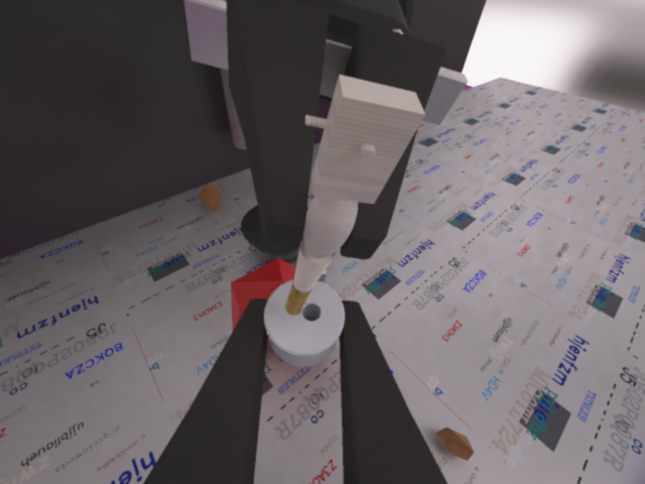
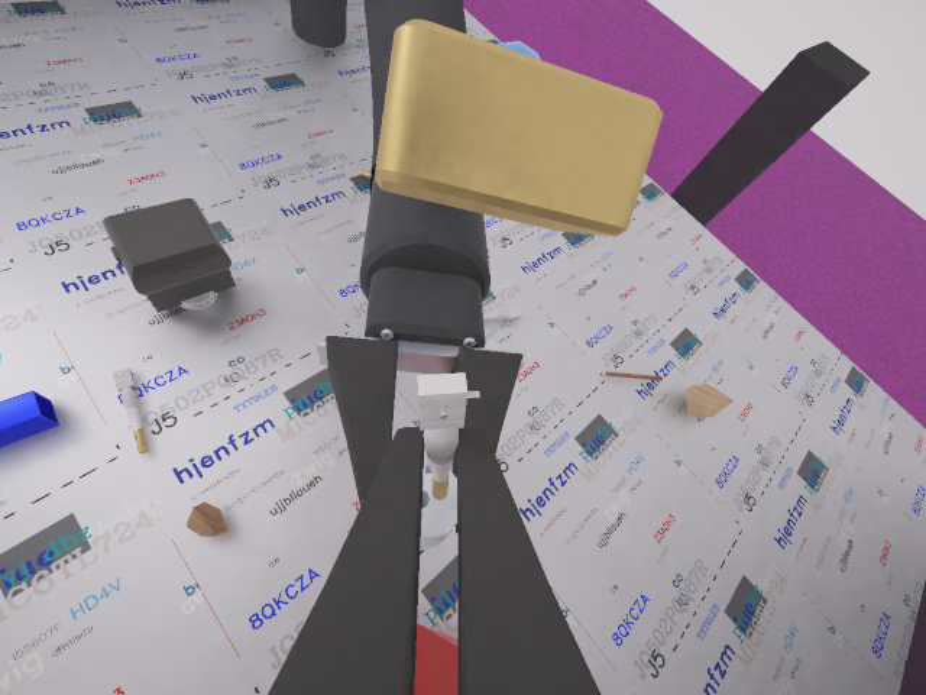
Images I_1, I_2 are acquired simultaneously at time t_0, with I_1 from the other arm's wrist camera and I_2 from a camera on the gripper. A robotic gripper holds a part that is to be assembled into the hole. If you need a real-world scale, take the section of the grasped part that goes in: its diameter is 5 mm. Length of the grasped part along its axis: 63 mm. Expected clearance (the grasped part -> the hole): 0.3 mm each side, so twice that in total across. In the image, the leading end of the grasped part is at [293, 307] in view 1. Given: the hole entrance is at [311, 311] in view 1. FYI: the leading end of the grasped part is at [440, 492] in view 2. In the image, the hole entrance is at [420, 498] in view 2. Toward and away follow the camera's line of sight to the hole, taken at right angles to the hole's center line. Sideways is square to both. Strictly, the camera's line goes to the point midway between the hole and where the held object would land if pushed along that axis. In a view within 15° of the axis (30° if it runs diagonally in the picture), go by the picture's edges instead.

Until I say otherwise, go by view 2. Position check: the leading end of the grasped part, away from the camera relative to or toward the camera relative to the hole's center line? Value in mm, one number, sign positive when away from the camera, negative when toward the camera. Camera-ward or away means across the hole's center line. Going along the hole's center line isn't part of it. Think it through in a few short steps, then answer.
View 2: tip at [440, 492], hole at [420, 498]
View 1: tip at [293, 307], hole at [311, 311]
Let g be the gap along the axis, d the offset away from view 2's camera, and s the offset to the right in view 2
s ≈ 4.5 mm
In view 2 it looks 4.2 mm out along the axis: 0.32 g + 0.95 d - 0.05 s = 4.2
In view 1 it looks 0.8 mm out along the axis: 0.36 g - 0.86 d + 0.36 s = 0.8
Solving: g = 4.9 mm, d = 3.0 mm
So: 3.0
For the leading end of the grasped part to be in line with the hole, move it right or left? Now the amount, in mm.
left, 4.5 mm
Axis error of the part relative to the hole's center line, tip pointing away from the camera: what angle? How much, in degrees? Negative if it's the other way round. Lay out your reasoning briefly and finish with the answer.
Tip at [440, 492]
50 mm back along its center line: [441, 416]
If it were straight, that would be at [479, 418]
The difference has a component of 14.3 px toward the camera
At about 3.96 px/mm, that's 14.3 / 3.96 = 3.6 mm
Its back end leans asin(3.6 / 50) = 4° that way, so its tip points away from the camera
So: 4
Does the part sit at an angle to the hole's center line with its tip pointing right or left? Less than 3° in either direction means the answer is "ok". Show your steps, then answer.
Tip at [440, 492]
50 mm back along its center line: [441, 416]
If it were straight, that would be at [479, 418]
The difference has a component of 34.9 px left
At about 4.56 px/mm, that's 34.9 / 4.56 = 7.7 mm
Its back end leans asin(7.7 / 50) = 9° that way, so its tip points right
So: right
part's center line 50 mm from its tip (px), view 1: [345, 182]
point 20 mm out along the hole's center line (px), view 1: [314, 282]
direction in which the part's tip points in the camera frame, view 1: [-0.24, 0.55, 0.80]
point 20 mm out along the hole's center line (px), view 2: [430, 476]
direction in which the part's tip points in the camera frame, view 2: [-0.05, 0.61, 0.79]
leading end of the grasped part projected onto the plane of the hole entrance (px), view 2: [437, 497]
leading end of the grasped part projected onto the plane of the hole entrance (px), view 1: [293, 313]
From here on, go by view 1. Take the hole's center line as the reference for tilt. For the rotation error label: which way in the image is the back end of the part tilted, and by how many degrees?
Right, 10°
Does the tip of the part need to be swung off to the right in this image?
Yes.
